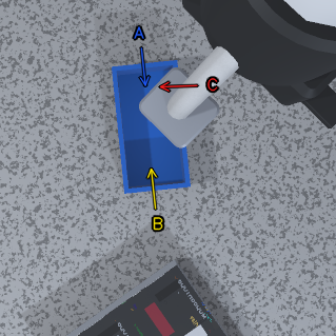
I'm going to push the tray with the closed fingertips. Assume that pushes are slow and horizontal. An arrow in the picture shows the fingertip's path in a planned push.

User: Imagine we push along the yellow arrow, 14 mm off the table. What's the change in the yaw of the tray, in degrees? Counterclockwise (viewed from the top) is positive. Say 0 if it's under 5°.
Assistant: 0
